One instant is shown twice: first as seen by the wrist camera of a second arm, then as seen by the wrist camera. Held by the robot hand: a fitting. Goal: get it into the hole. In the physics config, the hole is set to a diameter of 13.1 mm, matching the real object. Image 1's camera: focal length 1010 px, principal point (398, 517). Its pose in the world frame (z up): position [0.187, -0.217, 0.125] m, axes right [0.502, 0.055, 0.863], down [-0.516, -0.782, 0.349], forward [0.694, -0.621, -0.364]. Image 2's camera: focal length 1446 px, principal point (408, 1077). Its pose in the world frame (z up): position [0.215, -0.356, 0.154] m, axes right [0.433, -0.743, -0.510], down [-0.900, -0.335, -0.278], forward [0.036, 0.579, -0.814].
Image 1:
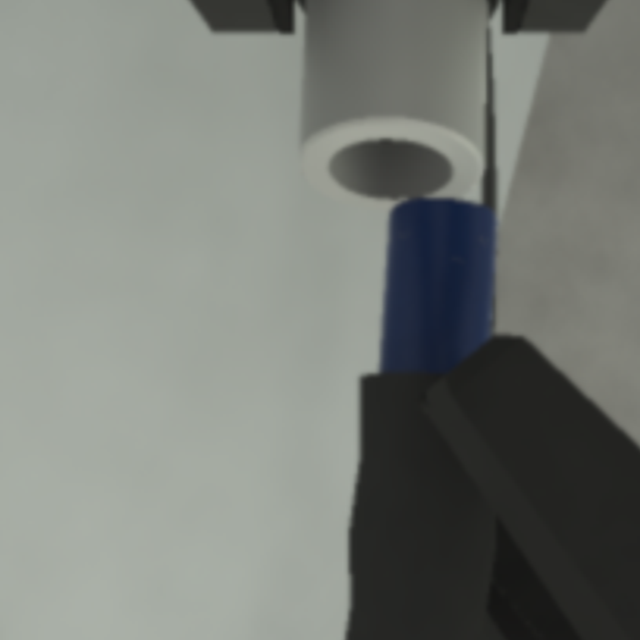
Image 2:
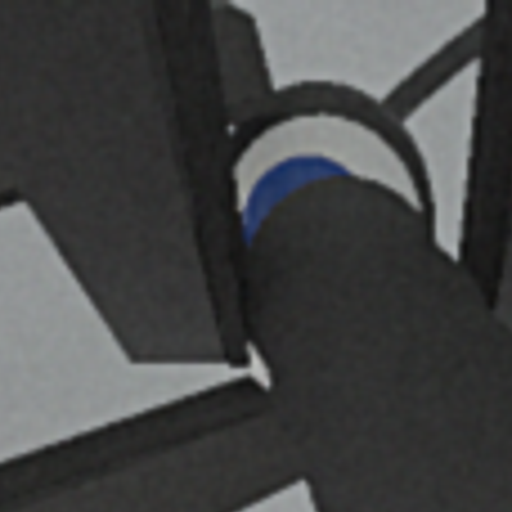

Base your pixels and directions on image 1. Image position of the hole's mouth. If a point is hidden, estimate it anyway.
(390, 171)
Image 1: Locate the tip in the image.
(443, 213)
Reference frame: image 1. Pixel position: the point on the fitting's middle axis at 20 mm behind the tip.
(430, 405)
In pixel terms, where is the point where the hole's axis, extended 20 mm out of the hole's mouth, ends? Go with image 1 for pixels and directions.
(384, 355)
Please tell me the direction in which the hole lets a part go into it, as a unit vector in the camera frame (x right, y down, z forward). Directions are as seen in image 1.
[0.03, -0.99, 0.15]
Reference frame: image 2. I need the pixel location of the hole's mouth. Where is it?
(322, 291)
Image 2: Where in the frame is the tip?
(307, 233)
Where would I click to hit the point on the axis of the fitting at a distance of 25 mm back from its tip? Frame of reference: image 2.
(360, 325)
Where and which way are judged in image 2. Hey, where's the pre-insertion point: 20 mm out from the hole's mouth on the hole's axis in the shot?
(322, 369)
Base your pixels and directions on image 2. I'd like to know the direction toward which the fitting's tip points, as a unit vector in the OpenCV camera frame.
[-0.20, -0.67, 0.71]
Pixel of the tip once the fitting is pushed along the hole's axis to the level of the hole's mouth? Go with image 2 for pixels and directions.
(308, 219)
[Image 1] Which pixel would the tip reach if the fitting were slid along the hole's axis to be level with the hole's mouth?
(444, 175)
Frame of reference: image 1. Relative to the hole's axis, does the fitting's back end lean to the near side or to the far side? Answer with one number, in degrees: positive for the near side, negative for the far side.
-9
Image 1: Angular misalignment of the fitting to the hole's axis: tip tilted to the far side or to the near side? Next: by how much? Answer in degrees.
9° to the near side
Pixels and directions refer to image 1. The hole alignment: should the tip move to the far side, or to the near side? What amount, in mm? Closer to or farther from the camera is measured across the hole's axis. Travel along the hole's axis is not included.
0.5 mm to the near side
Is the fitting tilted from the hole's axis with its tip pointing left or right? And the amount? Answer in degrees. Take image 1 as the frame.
2° right
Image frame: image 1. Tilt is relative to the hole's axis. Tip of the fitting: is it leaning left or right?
Right.
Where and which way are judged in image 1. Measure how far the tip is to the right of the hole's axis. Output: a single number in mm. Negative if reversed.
5.6
